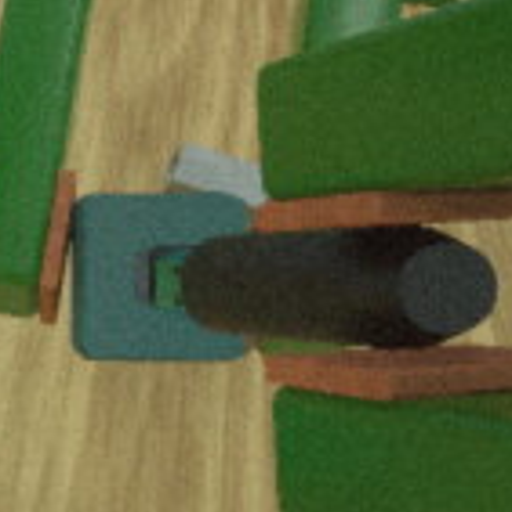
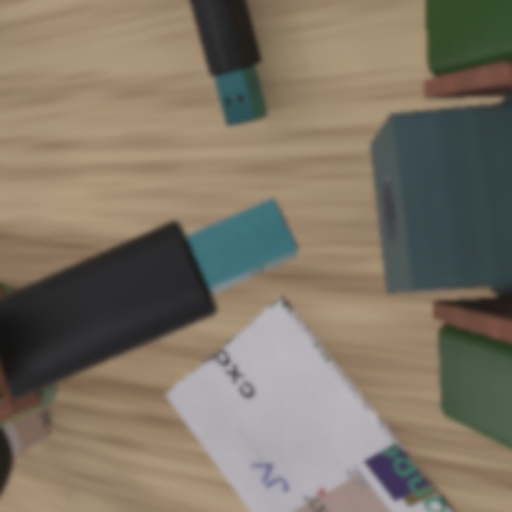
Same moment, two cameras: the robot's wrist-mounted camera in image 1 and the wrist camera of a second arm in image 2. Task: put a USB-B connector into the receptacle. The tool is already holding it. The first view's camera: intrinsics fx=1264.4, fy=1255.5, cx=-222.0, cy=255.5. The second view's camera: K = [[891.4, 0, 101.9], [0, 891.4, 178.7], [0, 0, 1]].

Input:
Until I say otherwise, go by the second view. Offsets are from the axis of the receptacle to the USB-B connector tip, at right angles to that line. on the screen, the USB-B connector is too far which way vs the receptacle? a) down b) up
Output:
a

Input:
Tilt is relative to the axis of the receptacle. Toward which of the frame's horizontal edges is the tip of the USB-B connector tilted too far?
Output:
Toward the top edge

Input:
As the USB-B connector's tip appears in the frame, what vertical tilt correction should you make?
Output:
Tip tilted down

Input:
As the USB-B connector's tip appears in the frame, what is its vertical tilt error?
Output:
Tip tilted up

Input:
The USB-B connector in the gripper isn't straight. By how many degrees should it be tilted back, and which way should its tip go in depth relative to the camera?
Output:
2°, tip toward the camera

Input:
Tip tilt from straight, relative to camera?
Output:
2° away from the camera.
